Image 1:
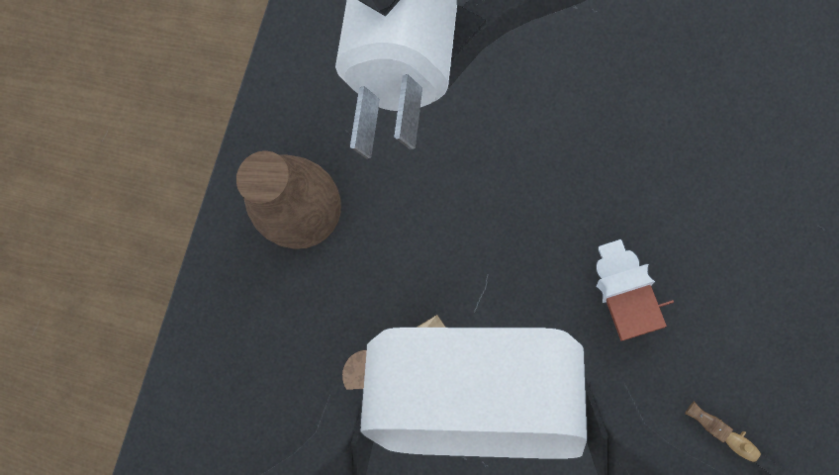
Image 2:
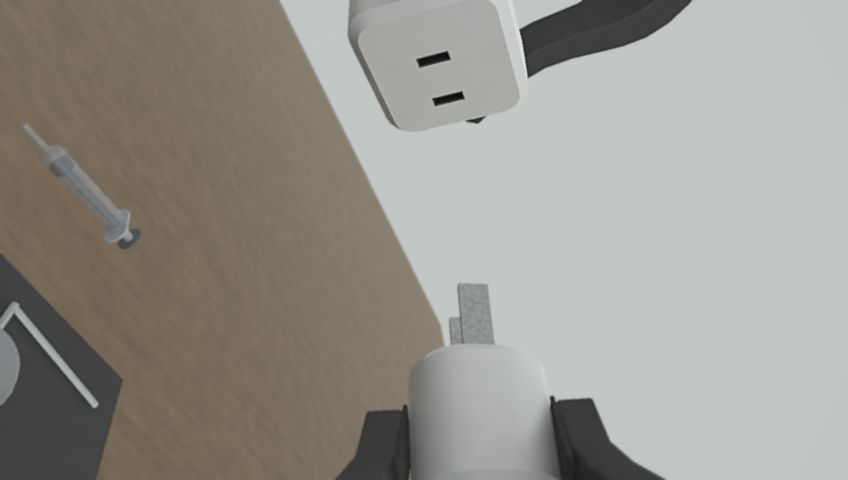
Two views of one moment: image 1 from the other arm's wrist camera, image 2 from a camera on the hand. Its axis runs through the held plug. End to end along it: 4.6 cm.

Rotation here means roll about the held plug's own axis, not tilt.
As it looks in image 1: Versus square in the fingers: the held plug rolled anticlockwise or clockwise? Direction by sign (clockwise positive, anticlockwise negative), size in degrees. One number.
-12
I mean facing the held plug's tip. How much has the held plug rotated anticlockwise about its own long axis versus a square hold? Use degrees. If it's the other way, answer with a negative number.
12
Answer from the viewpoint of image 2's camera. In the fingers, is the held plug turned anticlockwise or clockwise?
clockwise
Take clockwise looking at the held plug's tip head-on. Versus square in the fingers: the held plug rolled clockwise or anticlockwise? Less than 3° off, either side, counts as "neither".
anticlockwise
